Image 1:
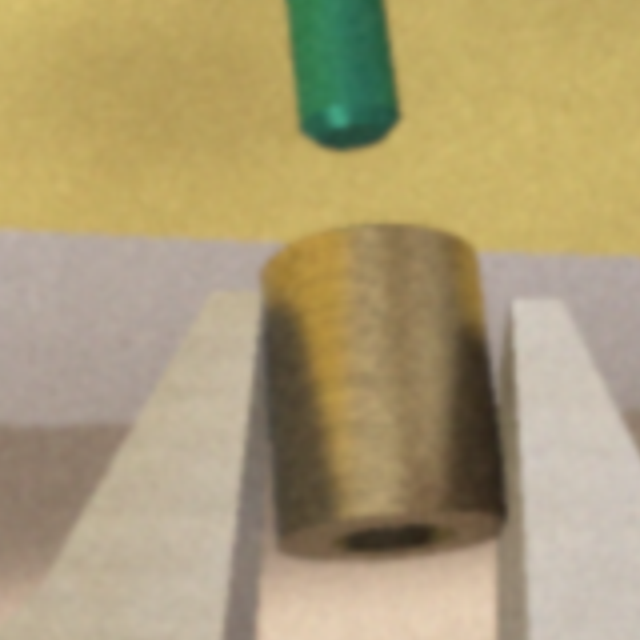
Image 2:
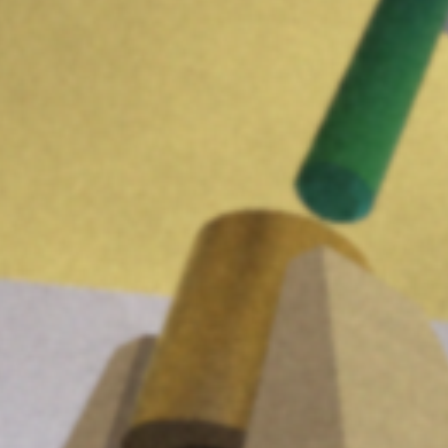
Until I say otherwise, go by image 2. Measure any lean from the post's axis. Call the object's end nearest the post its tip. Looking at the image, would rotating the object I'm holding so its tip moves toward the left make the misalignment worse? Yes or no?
Yes

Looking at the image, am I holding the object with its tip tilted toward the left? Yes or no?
Yes

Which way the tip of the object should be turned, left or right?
It should be turned to the right.

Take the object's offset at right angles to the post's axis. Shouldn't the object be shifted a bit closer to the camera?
No

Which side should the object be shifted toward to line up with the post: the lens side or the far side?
the far side

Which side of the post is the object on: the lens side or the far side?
the lens side

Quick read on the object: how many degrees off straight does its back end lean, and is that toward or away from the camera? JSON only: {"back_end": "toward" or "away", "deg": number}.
{"back_end": "away", "deg": 2}

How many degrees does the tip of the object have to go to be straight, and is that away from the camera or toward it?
2°, away from the camera

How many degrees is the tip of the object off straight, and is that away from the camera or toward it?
2°, toward the camera

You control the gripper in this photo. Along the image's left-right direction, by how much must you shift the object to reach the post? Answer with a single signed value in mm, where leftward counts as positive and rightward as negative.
-1 mm

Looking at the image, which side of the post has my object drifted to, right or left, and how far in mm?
Left, 1 mm
